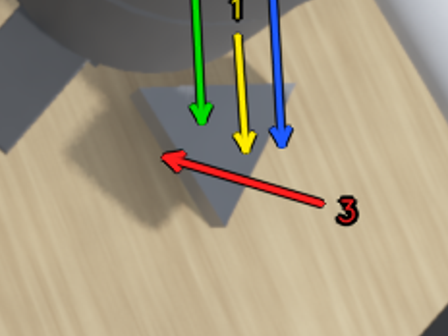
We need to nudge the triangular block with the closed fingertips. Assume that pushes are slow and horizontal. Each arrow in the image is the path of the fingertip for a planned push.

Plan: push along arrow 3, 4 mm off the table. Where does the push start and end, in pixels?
From [321, 203] to [165, 157]

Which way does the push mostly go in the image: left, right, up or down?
left

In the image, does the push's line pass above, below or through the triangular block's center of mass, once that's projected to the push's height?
Below it

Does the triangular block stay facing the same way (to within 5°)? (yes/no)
no
